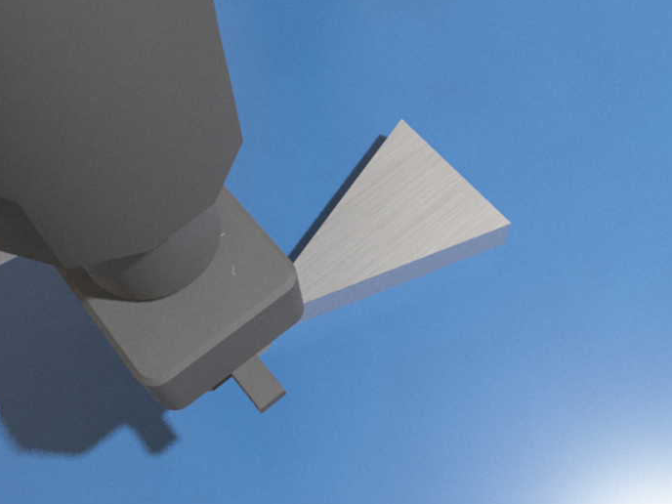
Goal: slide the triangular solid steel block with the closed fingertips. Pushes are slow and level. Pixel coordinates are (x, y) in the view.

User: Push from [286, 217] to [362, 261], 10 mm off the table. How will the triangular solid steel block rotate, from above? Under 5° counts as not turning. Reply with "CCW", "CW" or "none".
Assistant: CCW
